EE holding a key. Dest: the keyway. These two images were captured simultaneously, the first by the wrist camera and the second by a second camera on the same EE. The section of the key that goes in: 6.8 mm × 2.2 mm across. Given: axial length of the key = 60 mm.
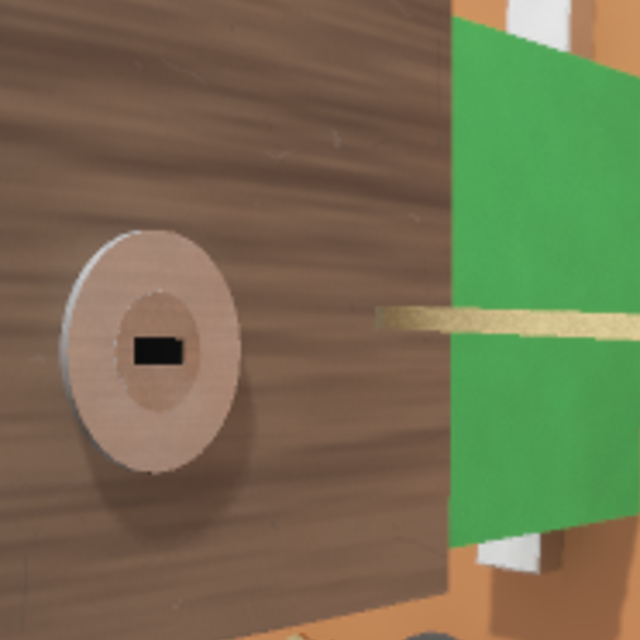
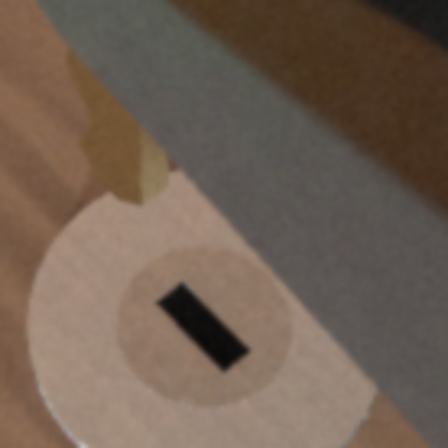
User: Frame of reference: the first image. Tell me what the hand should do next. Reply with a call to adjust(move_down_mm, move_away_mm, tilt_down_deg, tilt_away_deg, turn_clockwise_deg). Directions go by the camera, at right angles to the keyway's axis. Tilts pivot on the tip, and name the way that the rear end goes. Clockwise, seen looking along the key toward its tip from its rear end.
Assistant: adjust(3.4, -3.4, -2, 0, 0)
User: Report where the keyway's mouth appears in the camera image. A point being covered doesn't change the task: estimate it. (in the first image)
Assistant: [158, 351]
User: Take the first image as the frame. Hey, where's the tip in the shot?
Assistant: [380, 317]
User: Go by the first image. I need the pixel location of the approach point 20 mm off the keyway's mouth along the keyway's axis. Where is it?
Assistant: [301, 352]
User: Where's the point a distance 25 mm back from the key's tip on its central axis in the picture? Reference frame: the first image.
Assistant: [607, 325]
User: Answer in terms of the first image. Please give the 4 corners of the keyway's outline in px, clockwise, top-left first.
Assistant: [133, 337], [183, 338], [183, 364], [133, 364]
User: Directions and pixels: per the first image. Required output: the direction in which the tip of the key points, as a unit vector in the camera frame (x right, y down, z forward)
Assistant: [-0.81, -0.07, 0.59]
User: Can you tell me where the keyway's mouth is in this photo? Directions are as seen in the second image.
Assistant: [202, 326]
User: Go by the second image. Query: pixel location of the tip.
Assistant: [120, 180]
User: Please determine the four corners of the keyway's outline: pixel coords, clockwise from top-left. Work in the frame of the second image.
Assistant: [154, 303], [182, 280], [252, 351], [223, 374]
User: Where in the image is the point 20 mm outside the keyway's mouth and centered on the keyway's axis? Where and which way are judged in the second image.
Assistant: [197, 225]
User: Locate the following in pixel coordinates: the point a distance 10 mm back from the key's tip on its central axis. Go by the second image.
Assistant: [117, 113]
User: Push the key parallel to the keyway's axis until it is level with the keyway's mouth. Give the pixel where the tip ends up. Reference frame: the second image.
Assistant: [137, 322]
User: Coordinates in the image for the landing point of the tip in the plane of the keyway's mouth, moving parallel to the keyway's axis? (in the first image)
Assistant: [181, 319]
